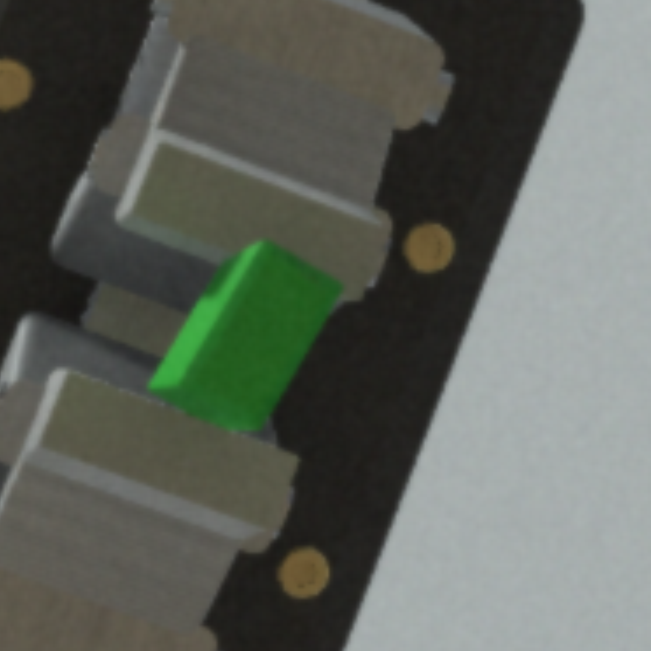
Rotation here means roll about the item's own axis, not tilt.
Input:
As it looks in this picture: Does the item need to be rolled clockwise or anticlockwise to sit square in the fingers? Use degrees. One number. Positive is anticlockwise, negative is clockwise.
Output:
9

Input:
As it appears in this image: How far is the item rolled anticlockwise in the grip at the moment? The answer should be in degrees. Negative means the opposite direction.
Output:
-9

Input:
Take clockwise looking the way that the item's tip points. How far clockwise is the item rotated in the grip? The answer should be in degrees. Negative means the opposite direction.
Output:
-9

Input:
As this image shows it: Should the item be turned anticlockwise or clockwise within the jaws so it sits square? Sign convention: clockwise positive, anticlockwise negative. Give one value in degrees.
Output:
-9
